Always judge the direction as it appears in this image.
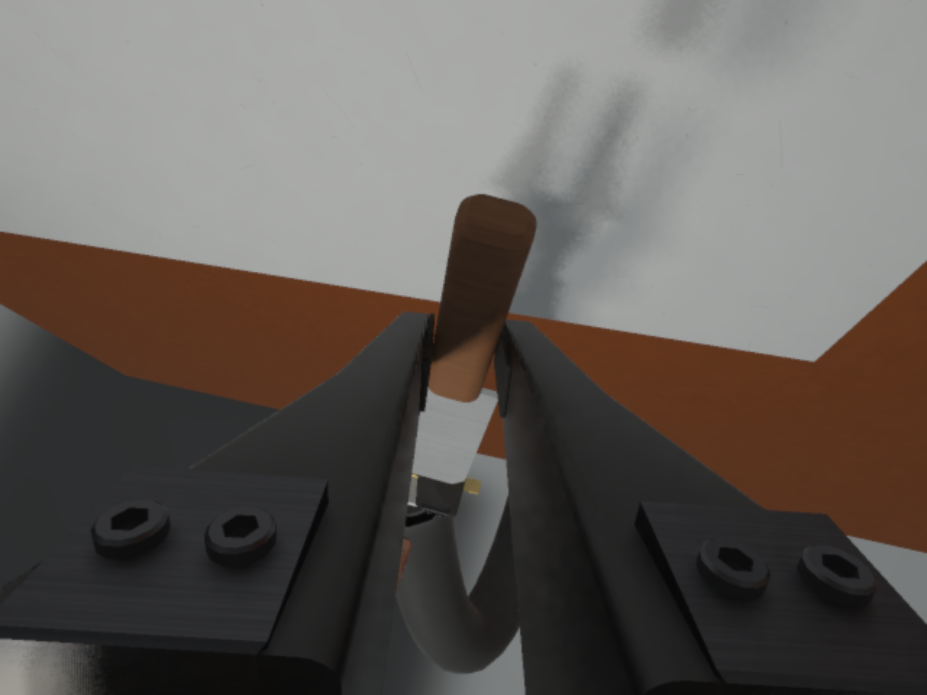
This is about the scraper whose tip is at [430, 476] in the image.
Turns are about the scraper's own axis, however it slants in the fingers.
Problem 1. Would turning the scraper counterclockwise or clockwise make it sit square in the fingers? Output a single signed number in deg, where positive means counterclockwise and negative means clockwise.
10

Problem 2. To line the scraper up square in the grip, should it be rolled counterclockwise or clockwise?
Counterclockwise
